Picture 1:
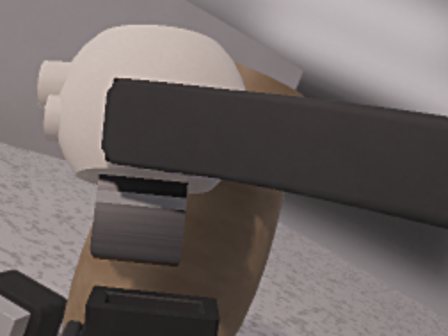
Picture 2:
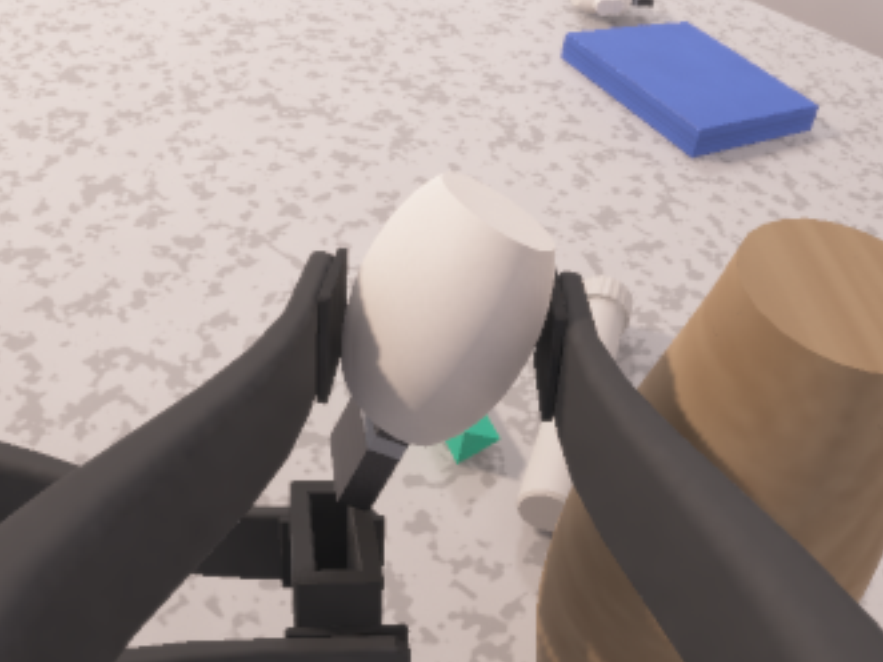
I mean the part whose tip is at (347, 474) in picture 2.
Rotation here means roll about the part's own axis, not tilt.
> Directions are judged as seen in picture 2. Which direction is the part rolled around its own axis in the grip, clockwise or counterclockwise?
Counterclockwise
